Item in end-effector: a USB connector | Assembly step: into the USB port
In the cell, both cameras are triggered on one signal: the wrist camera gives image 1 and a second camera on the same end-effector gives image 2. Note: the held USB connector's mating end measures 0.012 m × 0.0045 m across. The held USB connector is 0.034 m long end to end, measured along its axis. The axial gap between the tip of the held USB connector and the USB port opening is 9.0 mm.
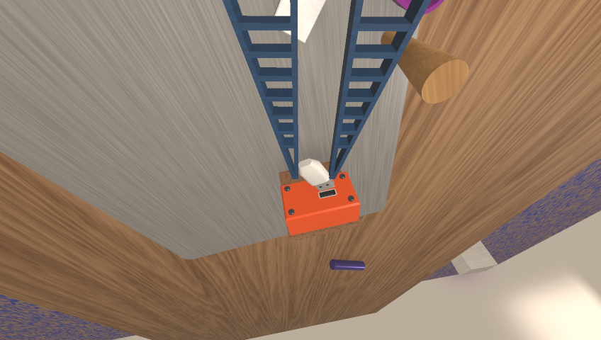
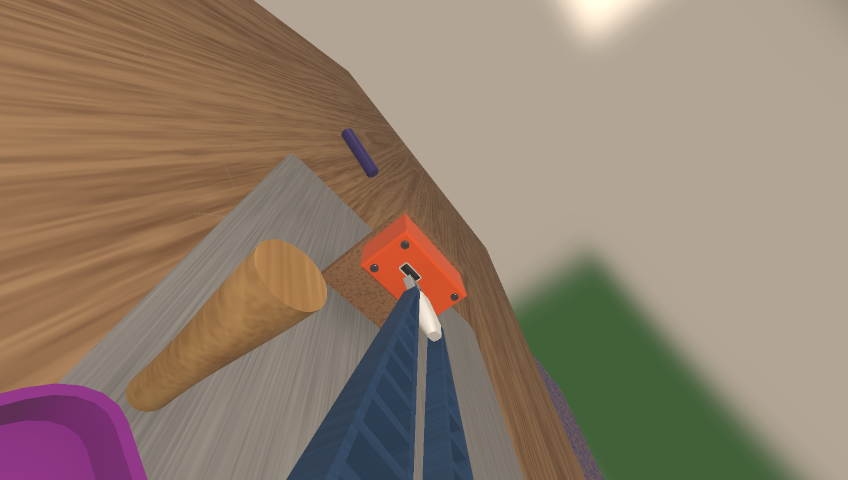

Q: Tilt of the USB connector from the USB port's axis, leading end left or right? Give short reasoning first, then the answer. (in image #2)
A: Leading end at [411, 281]
30 mm back along its center line: [431, 328]
If it were straight, that would be at [413, 318]
The difference has a component of 17.0 px right
At about 2.19 px/mm, that's 17.0 / 2.19 = 7.8 mm
Its back end leans asin(7.8 / 30) = 15° that way, so its leading end points left
Answer: left
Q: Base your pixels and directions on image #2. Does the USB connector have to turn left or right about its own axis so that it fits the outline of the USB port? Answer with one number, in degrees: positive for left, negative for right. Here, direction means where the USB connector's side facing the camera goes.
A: +10
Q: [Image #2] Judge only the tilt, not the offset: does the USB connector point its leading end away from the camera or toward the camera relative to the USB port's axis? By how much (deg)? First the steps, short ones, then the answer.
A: Leading end at [411, 281]
30 mm back along its center line: [431, 328]
If it were straight, that would be at [413, 318]
The difference has a component of 14.9 px away from the camera
At about 1.71 px/mm, that's 14.9 / 1.71 = 8.7 mm
Its back end leans asin(8.7 / 30) = 17° that way, so its leading end points toward the camera
Answer: toward, 17°
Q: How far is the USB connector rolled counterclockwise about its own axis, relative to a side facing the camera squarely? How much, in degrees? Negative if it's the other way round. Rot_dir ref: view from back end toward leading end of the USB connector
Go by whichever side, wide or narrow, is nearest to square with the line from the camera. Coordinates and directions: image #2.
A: +12
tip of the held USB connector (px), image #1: [327, 186]
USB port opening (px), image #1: [327, 193]
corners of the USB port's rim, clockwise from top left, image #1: [318, 192], [334, 189], [336, 194], [320, 197]
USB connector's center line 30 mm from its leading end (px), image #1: [307, 166]
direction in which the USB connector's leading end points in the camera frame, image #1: [0.49, 0.48, 0.73]
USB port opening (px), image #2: [410, 272]
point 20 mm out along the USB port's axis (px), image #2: [411, 294]
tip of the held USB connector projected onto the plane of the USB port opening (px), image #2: [410, 272]
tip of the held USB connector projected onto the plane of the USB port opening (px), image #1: [327, 193]
